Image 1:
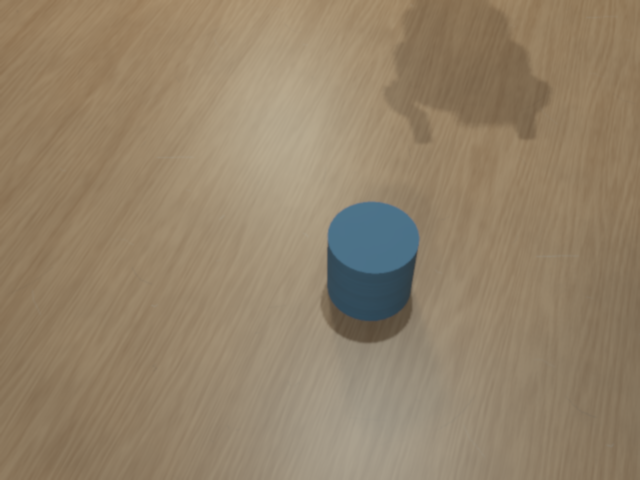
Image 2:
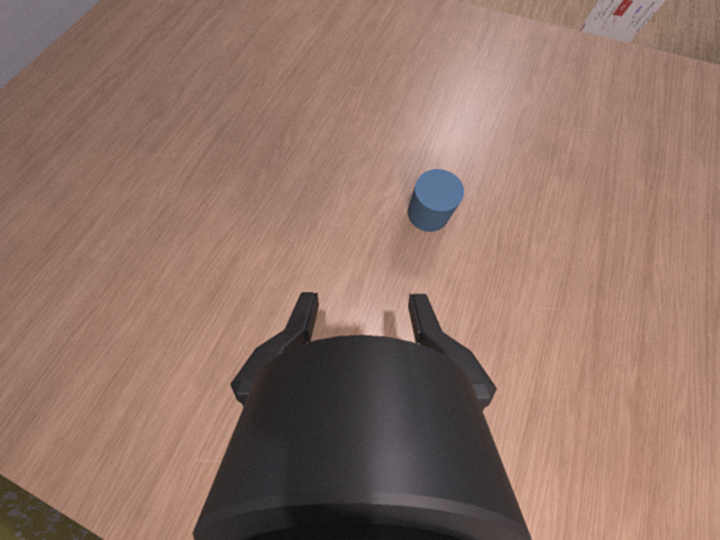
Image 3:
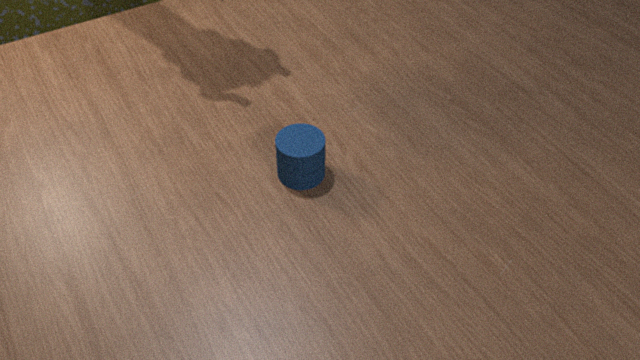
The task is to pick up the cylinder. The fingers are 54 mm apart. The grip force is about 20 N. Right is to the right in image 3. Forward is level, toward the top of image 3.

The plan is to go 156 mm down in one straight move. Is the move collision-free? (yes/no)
no
